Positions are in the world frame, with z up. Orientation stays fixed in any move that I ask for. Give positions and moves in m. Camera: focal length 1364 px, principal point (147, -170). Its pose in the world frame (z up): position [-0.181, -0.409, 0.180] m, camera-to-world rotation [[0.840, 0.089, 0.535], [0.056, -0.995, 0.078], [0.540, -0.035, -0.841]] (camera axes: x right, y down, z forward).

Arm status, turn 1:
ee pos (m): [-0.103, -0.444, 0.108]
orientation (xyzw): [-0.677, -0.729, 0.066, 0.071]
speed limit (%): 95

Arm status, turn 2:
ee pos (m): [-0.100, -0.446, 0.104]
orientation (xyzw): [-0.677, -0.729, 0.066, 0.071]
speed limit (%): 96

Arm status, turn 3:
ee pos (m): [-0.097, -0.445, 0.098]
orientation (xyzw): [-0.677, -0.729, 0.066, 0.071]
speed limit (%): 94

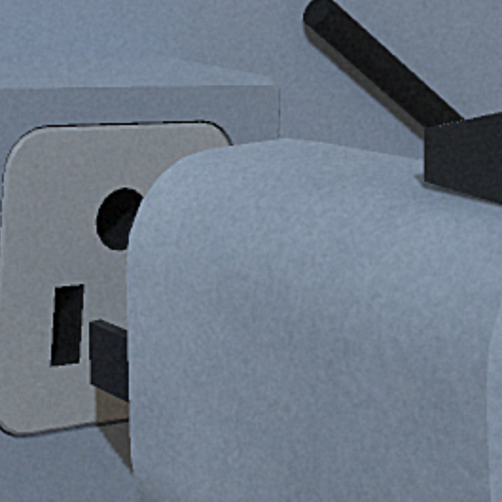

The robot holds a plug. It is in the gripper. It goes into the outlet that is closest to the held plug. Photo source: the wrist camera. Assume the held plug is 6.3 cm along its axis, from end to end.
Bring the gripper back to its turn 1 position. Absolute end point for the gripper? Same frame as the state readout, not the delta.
[-0.103, -0.444, 0.108]

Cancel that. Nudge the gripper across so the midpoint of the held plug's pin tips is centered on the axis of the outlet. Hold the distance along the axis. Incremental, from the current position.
[0.001, 0.000, 0.000]

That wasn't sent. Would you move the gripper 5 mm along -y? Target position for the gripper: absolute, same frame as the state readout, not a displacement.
[-0.097, -0.450, 0.098]
